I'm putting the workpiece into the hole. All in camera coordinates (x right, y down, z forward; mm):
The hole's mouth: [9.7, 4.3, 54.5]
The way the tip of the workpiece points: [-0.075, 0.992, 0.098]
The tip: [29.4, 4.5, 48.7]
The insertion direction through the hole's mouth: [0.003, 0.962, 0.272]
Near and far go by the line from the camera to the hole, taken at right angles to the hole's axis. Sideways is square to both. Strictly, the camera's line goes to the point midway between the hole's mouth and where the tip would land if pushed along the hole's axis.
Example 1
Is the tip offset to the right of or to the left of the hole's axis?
Right
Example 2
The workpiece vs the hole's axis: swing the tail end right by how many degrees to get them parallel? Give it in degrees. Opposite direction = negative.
0
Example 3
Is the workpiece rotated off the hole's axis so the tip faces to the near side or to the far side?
Near side
